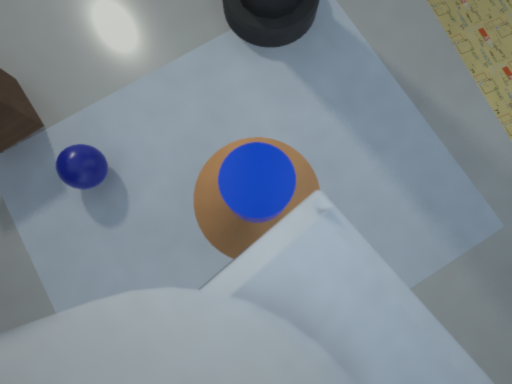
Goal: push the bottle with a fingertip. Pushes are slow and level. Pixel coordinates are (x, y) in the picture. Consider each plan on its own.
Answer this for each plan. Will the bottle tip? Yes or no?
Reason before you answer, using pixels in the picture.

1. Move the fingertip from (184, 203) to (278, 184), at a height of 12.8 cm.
Center of mass: (257, 207)
The push is 12.8 cm up, and the edge of the base is 3.2 cm past the center of mass.
Tipping takes table friction over about 0.2, and most tables have more.
Answer: Yes

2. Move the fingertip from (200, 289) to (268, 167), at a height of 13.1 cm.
Center of mass: (257, 207)
The push is 13.1 cm up, and the edge of the base is 3.2 cm past the center of mass.
Tipping takes table friction over about 0.2, and most tables have more.
Answer: Yes
